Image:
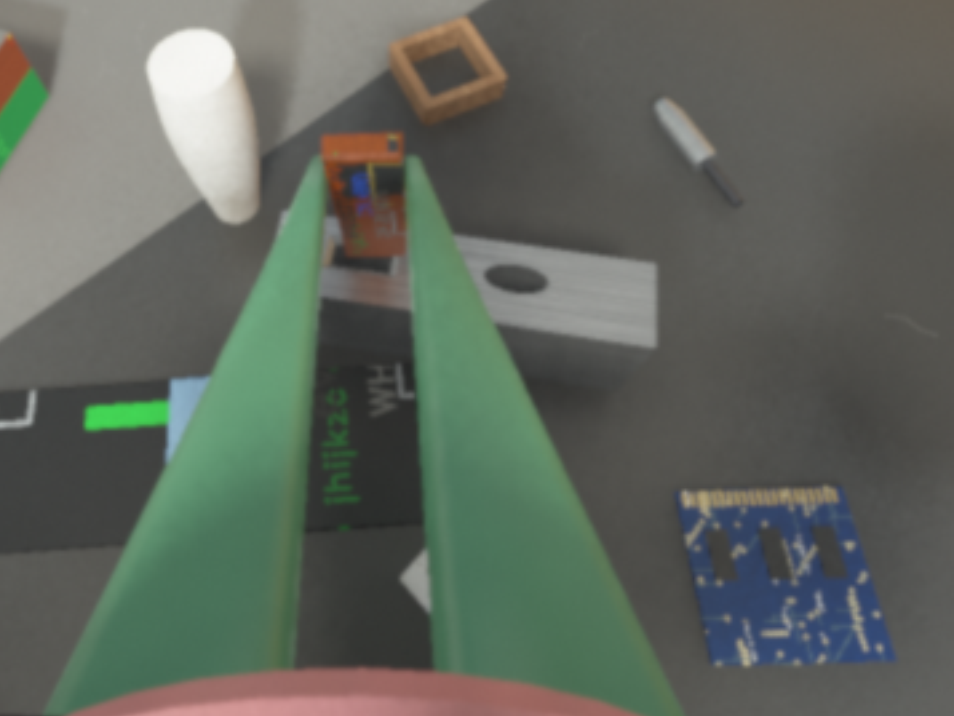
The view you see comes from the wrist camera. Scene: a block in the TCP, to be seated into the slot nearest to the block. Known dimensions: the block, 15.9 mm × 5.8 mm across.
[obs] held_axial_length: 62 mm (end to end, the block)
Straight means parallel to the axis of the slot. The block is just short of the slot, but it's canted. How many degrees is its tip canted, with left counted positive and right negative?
-2.5°

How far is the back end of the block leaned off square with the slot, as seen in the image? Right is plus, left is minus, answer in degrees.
-2.5°

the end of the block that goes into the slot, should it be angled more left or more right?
left

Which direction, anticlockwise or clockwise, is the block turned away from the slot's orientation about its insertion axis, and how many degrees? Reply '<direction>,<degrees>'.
anticlockwise,9.6

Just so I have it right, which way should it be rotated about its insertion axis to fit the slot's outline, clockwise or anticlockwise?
Clockwise

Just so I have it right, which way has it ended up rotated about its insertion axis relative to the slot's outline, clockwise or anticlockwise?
Anticlockwise

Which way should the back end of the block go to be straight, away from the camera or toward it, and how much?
Away from the camera, 6.7 degrees.

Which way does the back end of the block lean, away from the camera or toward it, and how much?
Toward the camera, 6.7 degrees.

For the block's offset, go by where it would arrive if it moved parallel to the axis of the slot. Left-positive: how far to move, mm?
4.1 mm

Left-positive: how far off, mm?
-4.1 mm

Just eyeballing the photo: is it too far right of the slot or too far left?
It's too far right.
